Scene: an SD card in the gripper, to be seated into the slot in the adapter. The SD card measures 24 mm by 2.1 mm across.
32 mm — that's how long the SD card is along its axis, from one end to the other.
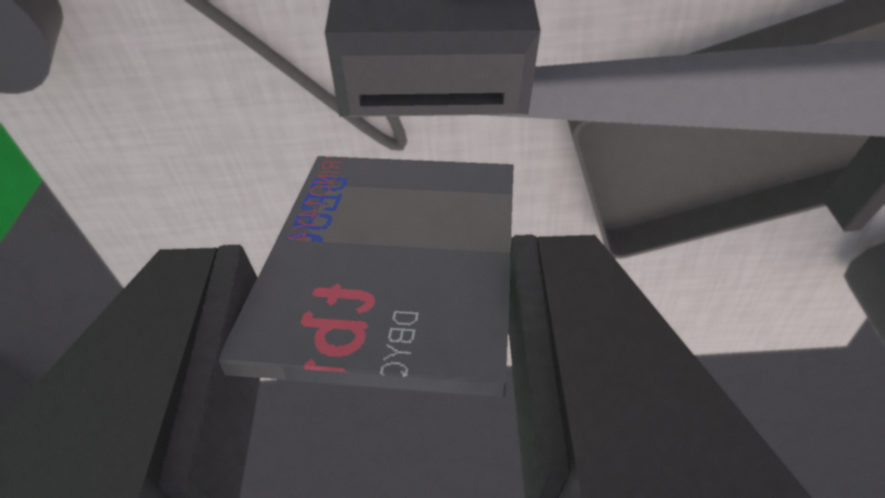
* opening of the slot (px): (431, 99)
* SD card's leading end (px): (414, 166)
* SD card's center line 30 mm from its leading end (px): (364, 360)
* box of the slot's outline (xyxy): [358, 92, 504, 106]
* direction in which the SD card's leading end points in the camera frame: [0.11, -0.65, 0.75]
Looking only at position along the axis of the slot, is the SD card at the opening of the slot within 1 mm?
no
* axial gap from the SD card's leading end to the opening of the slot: 2.86 cm
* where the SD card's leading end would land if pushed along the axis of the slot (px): (416, 30)
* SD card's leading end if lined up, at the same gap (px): (433, 232)
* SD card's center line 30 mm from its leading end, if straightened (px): (412, 399)
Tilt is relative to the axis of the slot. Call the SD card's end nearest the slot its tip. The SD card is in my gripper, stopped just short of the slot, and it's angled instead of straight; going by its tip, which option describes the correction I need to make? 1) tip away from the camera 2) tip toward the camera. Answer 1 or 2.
2
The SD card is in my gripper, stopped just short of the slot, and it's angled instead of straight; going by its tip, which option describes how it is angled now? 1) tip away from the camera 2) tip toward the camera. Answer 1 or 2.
1
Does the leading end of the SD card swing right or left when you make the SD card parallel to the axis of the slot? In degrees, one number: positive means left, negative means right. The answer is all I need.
8
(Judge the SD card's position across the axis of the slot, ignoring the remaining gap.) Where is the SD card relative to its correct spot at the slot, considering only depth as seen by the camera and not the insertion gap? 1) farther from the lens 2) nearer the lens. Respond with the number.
2
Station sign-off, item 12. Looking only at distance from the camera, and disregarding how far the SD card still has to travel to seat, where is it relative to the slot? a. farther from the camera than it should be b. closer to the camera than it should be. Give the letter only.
b
